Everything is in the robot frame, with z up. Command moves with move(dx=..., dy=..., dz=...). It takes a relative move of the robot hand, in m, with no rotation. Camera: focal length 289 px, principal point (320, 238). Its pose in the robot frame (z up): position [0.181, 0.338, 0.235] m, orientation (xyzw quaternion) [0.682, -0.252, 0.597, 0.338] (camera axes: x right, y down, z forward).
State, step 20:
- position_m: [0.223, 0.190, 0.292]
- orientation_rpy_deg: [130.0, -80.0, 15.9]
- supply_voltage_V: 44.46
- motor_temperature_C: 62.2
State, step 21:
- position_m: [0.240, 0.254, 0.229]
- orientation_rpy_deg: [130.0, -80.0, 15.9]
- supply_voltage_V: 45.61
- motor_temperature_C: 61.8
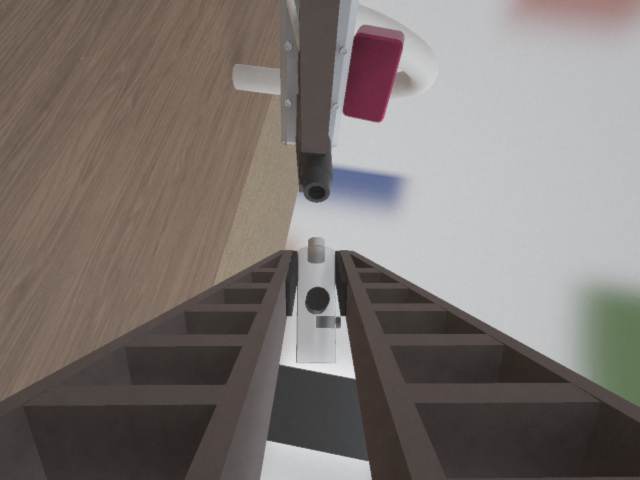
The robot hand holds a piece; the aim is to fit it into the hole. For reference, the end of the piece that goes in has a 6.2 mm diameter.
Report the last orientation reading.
[130.0, -80.0, 15.9]
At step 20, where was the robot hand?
[0.223, 0.190, 0.292]
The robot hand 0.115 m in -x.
move(dx=-0.115, dy=0.000, dz=0.000)
